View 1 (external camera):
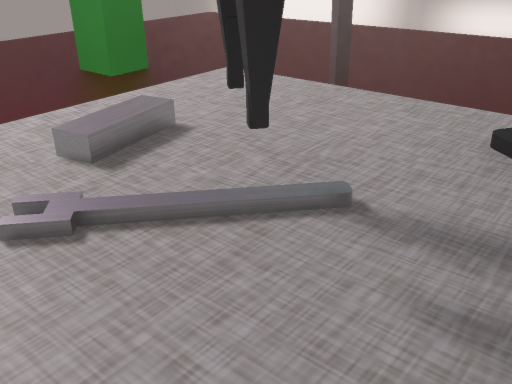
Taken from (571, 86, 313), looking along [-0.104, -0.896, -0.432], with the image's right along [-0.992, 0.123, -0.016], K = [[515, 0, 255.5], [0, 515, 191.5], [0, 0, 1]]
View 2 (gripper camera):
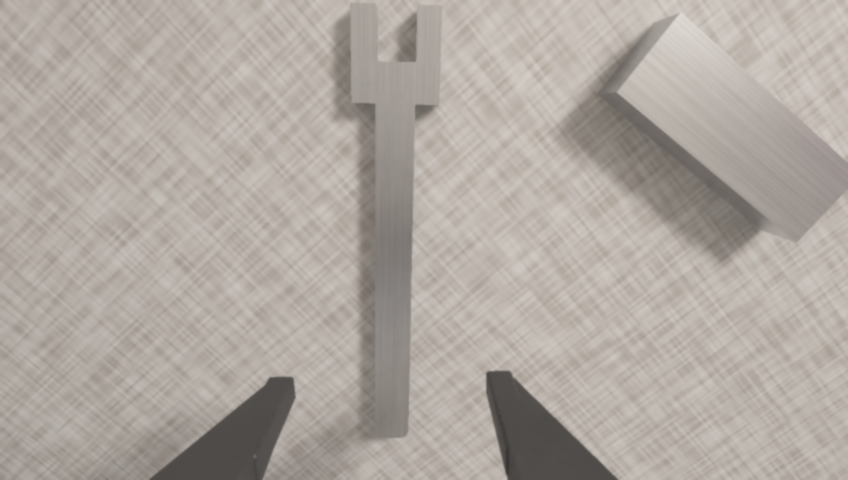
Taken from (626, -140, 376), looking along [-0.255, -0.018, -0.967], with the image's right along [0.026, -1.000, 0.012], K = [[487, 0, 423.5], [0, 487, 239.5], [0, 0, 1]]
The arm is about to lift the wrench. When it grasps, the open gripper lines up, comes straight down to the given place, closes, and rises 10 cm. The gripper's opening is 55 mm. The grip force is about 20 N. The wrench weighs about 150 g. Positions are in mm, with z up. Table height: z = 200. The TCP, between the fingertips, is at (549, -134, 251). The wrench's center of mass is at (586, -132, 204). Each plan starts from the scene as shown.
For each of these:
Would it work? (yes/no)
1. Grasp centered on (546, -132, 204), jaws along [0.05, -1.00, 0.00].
yes
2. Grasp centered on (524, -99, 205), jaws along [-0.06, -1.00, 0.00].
no
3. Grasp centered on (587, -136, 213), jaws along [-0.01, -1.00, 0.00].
no
